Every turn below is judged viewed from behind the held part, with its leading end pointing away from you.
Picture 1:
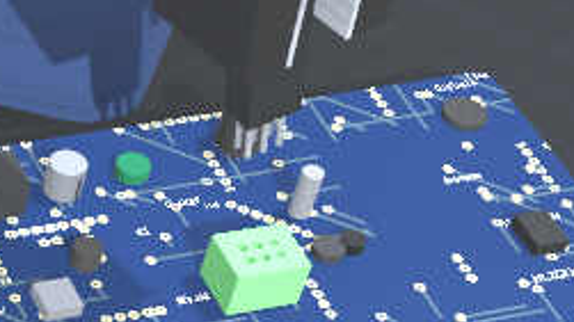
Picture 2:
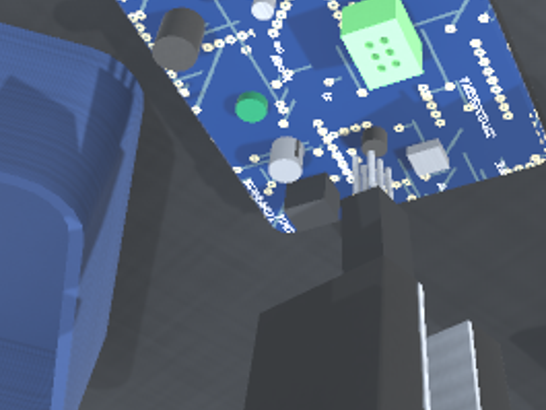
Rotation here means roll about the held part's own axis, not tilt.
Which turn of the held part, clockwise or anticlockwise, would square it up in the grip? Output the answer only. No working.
Anticlockwise
